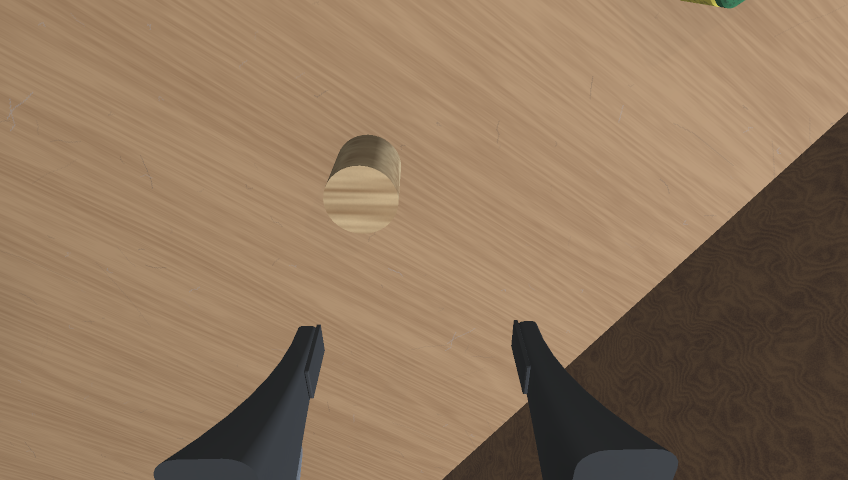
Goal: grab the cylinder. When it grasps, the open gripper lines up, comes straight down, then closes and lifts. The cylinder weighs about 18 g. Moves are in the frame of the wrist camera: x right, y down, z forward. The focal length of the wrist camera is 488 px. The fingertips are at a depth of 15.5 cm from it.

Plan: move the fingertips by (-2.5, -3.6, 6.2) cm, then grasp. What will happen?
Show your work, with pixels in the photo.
Open fingertips: (296, 228) and (431, 225)
Their height above the table: 3.1 cm
Way in: clear.
The fingers overlap it by 0.9 cm from their tips.
They only catch its edge, so the first finger pushes it aside.
Answer: A finger catches its edge, and pushes it aside.

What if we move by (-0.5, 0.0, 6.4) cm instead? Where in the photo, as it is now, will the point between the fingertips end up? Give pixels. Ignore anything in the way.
(408, 307)

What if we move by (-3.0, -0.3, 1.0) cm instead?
(329, 319)

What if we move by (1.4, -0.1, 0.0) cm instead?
(462, 333)

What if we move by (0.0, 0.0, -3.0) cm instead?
(416, 358)

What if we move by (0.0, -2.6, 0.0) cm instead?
(417, 252)

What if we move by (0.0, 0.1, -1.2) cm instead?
(417, 347)

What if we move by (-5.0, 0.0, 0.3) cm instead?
(262, 333)
